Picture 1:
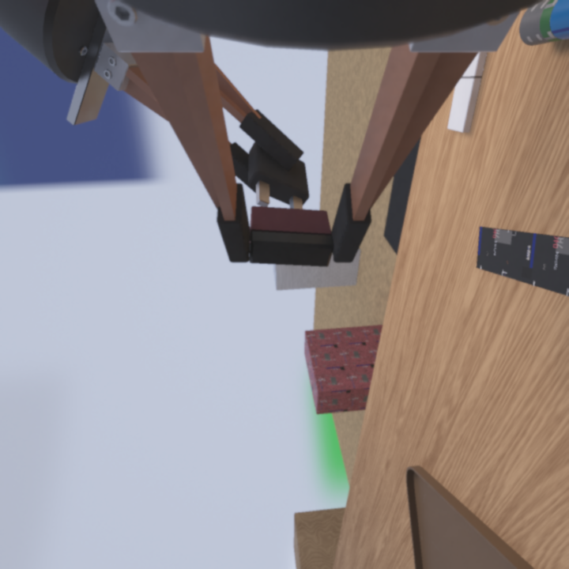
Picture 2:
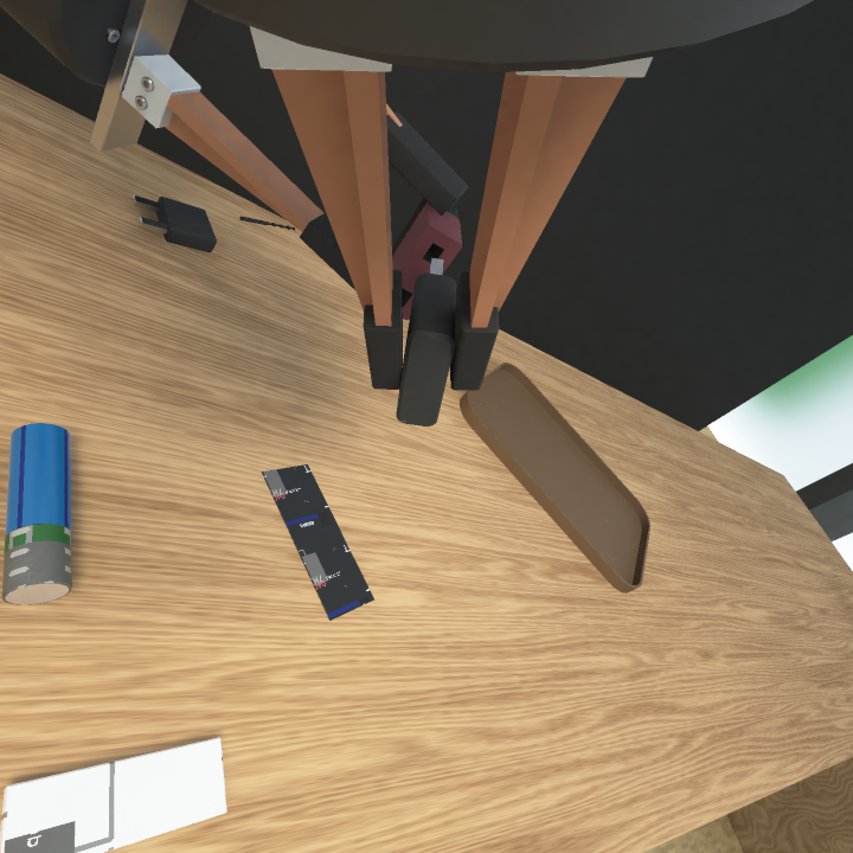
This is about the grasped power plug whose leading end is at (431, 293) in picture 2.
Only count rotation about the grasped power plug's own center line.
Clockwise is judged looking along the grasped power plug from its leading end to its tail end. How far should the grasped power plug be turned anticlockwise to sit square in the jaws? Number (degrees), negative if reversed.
-7
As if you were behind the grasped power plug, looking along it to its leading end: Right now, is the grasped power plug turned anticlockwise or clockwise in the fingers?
clockwise
